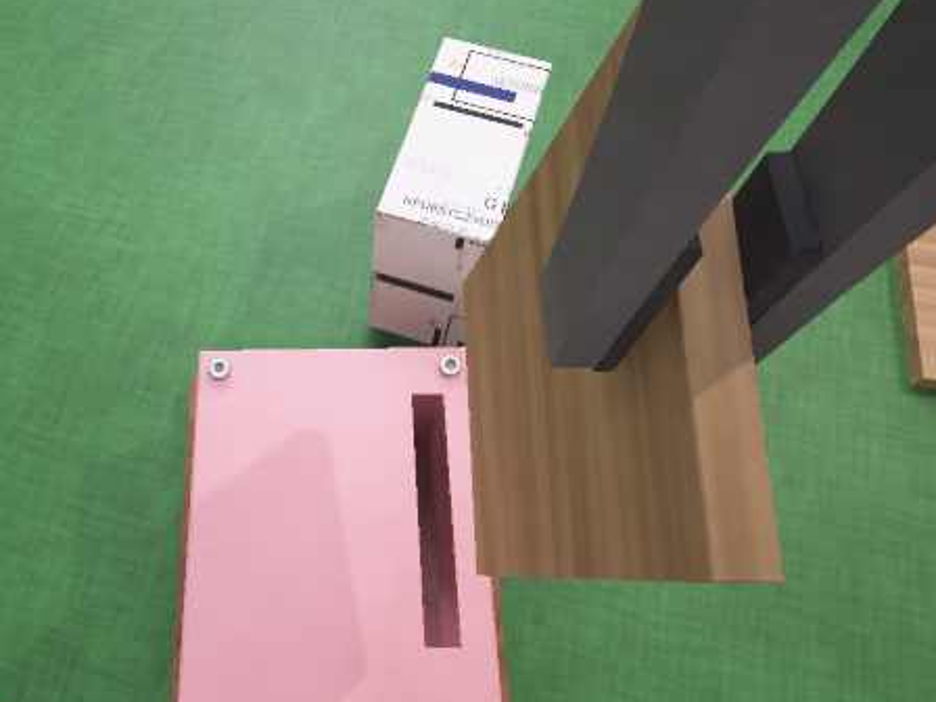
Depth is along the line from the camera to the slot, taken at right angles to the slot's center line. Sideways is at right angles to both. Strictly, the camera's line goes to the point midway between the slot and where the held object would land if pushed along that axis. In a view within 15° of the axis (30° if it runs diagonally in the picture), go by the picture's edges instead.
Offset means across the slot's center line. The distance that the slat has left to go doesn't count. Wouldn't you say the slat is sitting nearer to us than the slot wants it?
No

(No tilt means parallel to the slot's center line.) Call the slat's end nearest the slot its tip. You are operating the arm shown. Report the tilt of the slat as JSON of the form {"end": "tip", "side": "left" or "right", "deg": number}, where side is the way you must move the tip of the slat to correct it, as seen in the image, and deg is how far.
{"end": "tip", "side": "right", "deg": 7.9}

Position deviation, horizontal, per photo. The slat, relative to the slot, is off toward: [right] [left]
Right

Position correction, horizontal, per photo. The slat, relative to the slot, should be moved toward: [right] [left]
Left

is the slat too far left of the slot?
no

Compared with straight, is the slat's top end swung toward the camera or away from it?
The top end is swung toward the camera.

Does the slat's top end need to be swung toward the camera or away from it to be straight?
The top end needs to be swung away from the camera.
